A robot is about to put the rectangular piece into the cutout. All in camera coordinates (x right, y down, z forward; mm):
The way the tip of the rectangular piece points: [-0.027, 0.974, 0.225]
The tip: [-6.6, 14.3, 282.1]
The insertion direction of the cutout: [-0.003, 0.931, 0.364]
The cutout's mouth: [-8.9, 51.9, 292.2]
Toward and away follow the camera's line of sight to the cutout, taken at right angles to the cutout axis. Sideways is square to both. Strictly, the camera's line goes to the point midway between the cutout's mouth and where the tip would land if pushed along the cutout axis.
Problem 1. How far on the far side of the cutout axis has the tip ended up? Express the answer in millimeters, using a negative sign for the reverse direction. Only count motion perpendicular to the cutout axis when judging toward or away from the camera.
4.2
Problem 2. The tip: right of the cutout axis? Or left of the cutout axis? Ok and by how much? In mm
Right, 2.4 mm
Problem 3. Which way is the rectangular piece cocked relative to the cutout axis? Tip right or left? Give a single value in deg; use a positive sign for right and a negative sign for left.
-2
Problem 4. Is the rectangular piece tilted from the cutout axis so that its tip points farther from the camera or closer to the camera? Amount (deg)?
Closer, 8°
